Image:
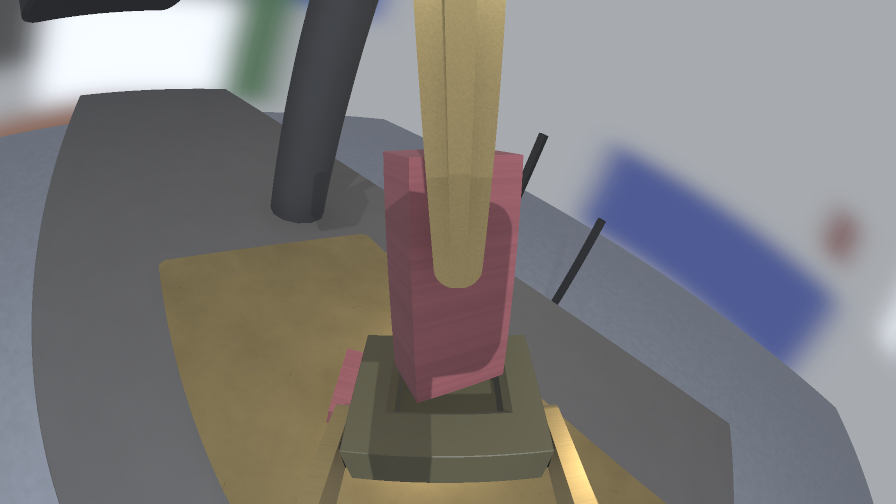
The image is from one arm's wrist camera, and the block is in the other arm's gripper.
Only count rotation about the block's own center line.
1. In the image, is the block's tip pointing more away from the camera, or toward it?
Away

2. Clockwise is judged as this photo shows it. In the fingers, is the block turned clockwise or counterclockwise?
Counterclockwise

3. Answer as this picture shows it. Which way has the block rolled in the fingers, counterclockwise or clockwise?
Counterclockwise
